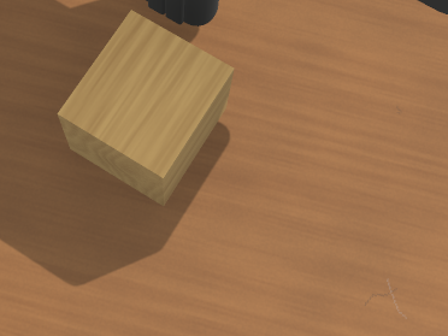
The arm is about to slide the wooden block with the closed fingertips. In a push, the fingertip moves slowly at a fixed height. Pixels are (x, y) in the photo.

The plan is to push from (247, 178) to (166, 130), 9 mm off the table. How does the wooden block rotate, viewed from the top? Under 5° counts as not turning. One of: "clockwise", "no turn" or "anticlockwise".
no turn
